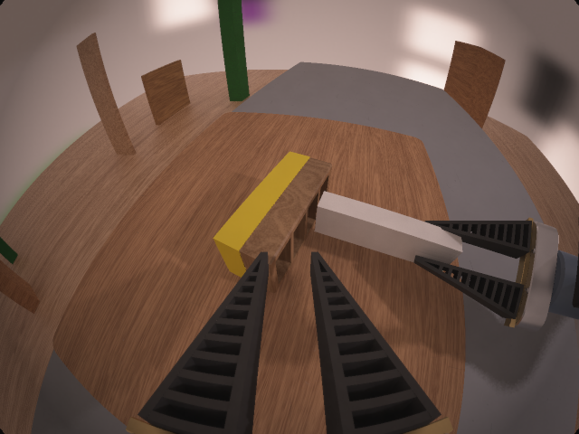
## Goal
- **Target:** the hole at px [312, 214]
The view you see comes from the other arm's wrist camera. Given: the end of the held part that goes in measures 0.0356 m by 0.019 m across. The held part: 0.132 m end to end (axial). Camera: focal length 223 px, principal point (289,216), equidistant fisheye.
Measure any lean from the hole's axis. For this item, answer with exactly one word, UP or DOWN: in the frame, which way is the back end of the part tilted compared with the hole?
UP

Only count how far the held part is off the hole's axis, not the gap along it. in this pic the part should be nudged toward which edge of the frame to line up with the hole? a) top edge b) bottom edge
b

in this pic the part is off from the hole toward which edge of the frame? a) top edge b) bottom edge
a

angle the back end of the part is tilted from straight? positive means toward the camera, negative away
-2.8°
